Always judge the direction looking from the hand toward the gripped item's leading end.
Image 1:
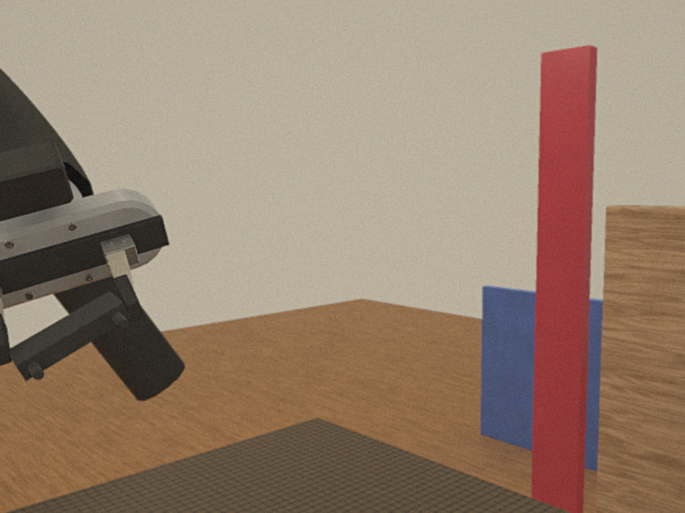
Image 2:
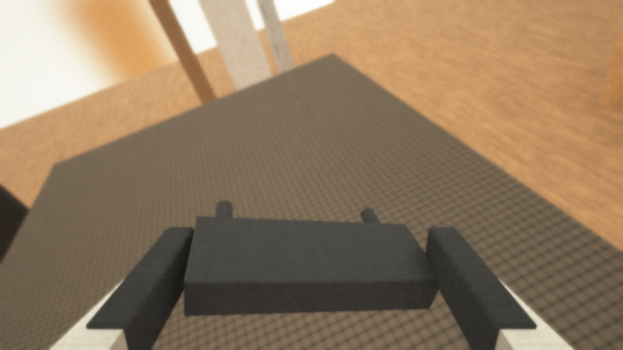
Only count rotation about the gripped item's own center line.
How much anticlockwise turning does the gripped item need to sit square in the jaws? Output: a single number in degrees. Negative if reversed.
10.0
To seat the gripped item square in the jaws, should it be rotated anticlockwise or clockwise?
Anticlockwise
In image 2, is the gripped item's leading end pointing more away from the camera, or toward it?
Away
